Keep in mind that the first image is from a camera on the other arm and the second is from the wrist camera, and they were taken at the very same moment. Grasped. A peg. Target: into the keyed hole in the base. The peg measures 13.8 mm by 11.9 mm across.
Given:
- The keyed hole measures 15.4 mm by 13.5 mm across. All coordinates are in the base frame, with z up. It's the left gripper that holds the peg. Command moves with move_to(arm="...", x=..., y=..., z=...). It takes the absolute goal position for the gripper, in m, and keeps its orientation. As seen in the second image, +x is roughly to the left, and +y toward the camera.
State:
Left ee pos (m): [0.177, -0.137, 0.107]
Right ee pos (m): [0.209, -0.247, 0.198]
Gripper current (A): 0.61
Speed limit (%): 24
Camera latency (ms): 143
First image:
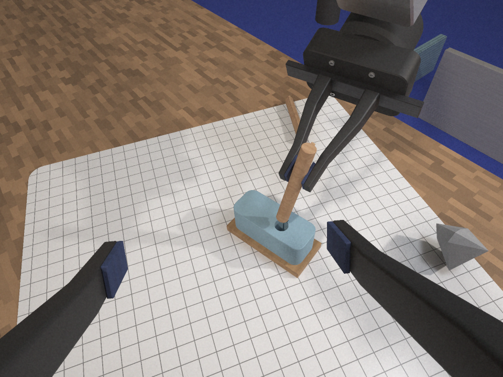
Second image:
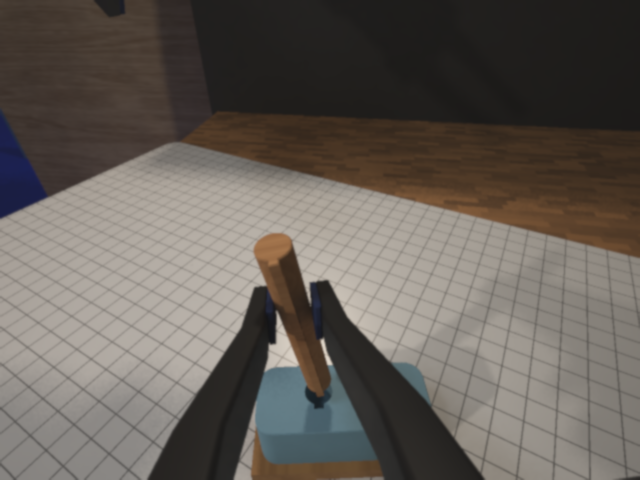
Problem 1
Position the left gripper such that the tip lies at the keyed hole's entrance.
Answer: move_to(arm="left", x=0.177, y=-0.138, z=0.096)

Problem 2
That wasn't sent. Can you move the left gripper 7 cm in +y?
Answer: move_to(arm="left", x=0.177, y=-0.067, z=0.107)
